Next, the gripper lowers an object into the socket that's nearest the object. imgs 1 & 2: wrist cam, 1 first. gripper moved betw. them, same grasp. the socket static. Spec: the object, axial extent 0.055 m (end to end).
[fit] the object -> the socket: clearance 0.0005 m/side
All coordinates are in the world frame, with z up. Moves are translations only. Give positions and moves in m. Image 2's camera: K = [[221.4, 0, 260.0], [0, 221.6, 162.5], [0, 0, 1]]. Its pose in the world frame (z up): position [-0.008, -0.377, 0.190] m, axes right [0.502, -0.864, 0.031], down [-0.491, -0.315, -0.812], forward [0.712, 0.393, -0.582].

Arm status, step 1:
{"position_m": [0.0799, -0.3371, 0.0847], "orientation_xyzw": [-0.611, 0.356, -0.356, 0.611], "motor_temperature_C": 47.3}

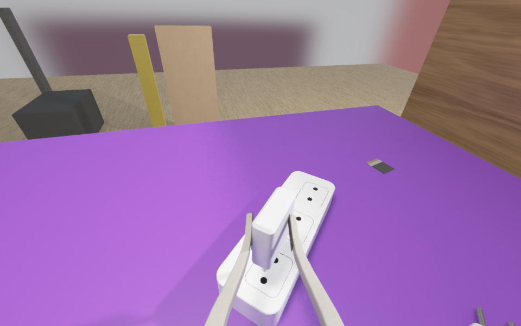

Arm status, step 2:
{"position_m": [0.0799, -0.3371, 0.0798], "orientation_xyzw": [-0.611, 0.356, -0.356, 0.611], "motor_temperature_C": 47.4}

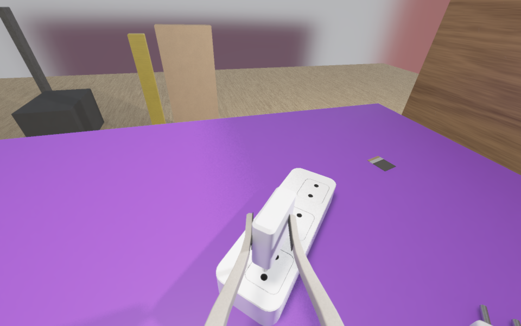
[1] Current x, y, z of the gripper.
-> [0.0799, -0.3371, 0.0798]
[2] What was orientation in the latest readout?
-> [-0.611, 0.356, -0.356, 0.611]
